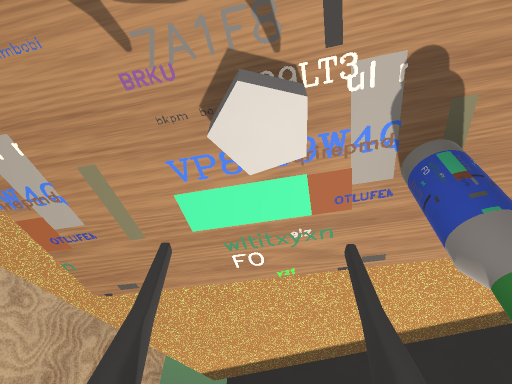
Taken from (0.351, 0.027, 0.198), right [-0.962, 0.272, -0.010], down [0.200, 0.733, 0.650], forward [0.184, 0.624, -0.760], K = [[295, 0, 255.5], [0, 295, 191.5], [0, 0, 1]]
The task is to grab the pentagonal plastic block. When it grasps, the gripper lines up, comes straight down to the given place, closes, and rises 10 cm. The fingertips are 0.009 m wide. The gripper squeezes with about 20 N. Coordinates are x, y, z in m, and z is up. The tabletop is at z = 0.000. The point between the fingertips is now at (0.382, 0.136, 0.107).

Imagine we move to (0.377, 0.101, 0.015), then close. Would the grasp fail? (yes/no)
no

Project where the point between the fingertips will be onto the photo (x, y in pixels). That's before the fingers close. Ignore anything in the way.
(251, 98)

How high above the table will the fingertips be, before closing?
0.015 m

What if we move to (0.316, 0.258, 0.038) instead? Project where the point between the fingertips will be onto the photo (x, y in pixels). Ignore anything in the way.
(368, 257)

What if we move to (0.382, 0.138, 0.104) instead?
(258, 245)
